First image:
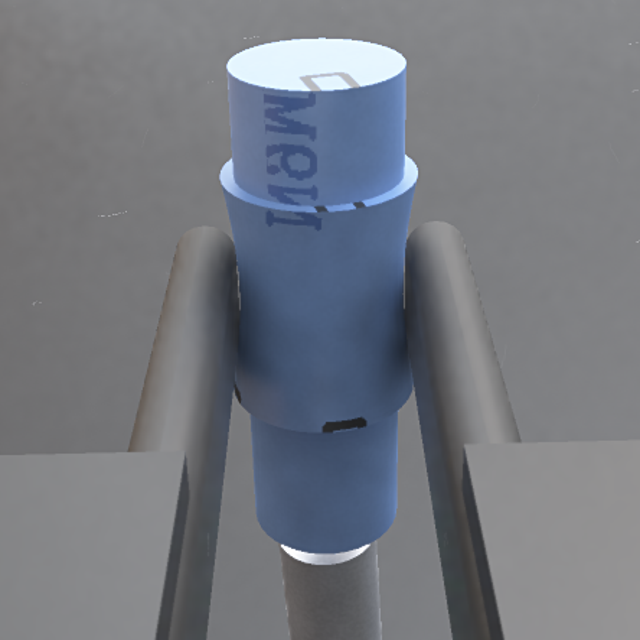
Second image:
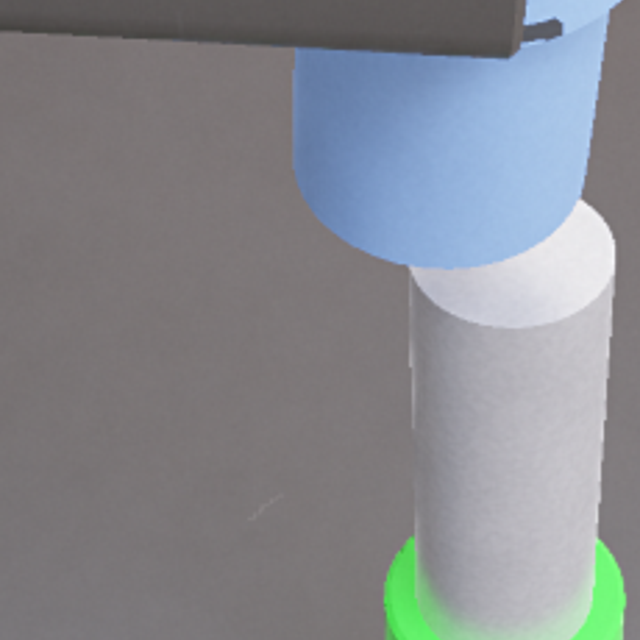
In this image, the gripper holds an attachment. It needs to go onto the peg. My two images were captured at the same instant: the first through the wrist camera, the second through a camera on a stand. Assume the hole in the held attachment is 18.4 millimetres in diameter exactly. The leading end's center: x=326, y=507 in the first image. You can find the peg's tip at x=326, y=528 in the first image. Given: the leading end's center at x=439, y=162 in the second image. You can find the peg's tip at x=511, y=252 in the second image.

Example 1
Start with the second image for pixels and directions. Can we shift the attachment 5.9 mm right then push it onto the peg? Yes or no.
No. Swing the attachment's upper end 4 degrees left and 3 degrees to the far side, pivoting on its leading end. Then make that move, and slide it straight on.
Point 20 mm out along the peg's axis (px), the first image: x=319, y=438
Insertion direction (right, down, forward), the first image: [0.06, 0.86, 0.51]
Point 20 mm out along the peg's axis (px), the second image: x=516, y=63
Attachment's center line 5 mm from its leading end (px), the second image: x=442, y=116
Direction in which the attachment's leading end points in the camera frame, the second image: [-0.04, 0.56, 0.83]
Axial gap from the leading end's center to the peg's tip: 10.2 mm
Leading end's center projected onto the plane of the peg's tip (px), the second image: x=439, y=256
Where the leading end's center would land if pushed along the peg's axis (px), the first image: x=330, y=553

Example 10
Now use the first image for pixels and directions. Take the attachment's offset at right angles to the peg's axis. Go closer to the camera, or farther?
Farther.

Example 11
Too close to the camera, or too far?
Too close.
